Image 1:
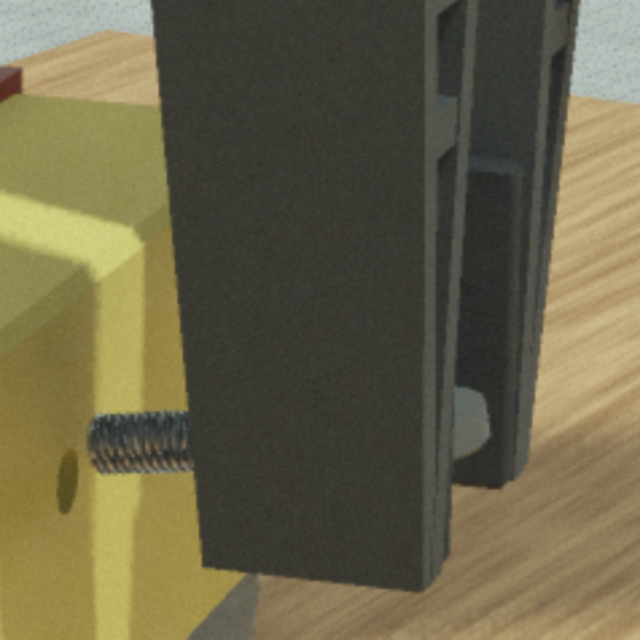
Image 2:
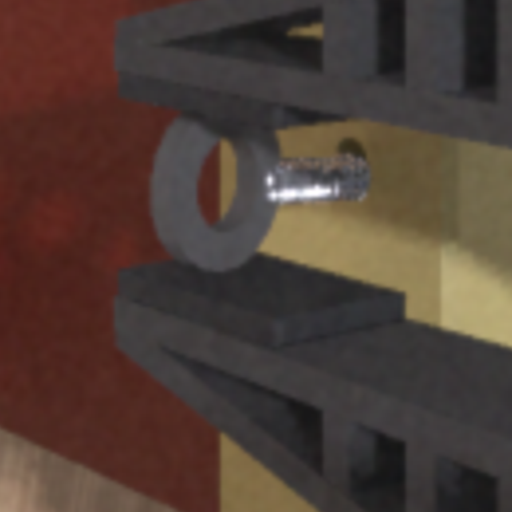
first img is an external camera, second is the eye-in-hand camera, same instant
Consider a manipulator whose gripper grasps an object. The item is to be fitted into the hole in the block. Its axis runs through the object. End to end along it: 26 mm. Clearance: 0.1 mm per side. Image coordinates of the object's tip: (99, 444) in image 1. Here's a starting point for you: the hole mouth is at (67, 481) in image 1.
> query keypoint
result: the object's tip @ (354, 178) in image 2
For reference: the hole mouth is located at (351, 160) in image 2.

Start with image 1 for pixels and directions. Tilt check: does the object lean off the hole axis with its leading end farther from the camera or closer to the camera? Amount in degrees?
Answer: farther, 10 degrees

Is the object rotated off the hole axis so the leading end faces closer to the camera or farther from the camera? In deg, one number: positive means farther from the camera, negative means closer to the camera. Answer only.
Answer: 10

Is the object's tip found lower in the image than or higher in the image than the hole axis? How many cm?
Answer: higher, 0.25 cm

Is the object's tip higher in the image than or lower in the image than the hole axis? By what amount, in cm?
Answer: higher, 0.25 cm

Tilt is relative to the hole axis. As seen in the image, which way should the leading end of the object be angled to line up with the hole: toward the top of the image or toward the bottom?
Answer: top

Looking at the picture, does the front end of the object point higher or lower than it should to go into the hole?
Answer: lower
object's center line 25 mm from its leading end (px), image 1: (466, 430)
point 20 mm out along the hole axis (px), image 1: (374, 515)
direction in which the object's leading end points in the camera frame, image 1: [-0.91, 0.09, 0.41]
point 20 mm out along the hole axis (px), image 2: (177, 186)
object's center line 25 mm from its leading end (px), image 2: (167, 184)
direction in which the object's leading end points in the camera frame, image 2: [0.67, 0.12, 0.73]
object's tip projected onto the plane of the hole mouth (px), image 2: (368, 176)
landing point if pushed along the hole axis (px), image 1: (73, 441)
